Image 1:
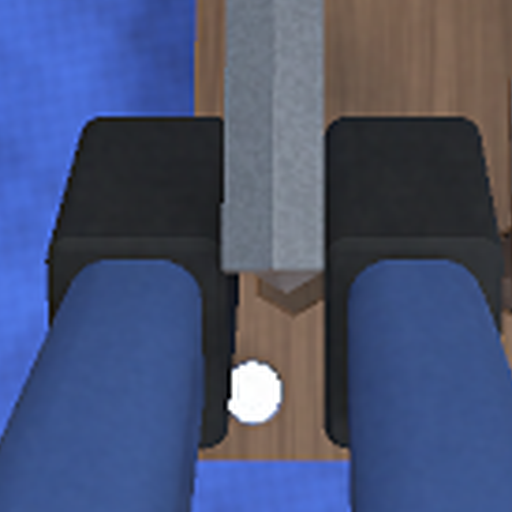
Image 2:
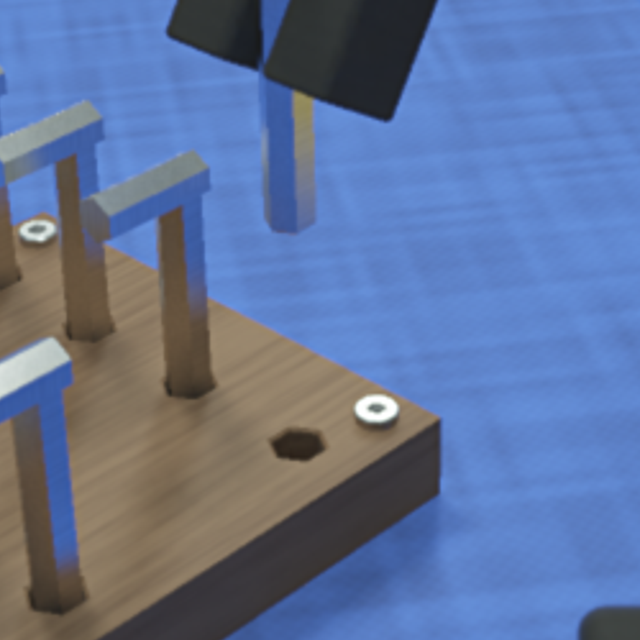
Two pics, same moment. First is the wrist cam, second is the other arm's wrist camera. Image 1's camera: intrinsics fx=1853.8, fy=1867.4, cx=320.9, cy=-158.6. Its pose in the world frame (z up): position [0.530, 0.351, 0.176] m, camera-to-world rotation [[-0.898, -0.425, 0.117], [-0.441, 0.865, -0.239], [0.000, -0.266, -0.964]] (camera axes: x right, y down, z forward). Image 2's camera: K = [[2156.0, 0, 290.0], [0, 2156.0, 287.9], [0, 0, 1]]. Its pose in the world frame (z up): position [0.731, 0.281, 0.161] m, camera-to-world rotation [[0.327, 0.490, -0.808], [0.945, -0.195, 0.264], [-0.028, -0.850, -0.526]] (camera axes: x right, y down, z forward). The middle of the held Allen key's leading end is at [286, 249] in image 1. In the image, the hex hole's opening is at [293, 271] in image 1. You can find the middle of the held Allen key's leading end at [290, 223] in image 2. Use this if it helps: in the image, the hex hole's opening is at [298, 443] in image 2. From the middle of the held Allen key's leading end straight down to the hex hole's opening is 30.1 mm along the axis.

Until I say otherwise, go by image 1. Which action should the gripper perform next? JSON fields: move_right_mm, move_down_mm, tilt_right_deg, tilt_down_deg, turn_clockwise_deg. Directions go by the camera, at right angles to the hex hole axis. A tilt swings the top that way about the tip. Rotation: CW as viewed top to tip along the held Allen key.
{"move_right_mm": 0.1, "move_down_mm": 0.2, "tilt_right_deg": 0, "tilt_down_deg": 0, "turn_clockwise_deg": 0}
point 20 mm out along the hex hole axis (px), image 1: [289, 259]
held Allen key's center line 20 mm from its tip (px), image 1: [280, 231]
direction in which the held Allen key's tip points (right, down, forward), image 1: [0.00, 0.27, 0.96]
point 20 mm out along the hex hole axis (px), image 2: [293, 300]
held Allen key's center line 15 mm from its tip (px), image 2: [286, 101]
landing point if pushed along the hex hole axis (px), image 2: [297, 444]
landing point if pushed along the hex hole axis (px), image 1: [292, 269]
